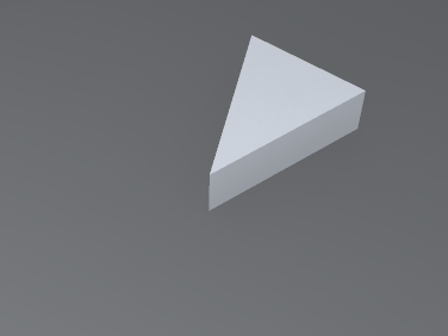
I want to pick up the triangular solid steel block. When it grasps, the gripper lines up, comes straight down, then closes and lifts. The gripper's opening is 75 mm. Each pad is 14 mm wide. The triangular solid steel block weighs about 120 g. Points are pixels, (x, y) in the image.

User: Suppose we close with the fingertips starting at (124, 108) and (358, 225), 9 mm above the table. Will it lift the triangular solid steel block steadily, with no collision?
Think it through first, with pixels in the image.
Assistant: Way in: clear.
The fingers overlap it by 8 mm from their tips.
Width at the pads: 15 mm
Once gripped, the pads press on it about 20° from head-on.
Weight: about 120 g
Center of mass: (274, 116), 20 mm horizontally from the middle of where it's gripped
The pads can hold that.
Answer: Yes.
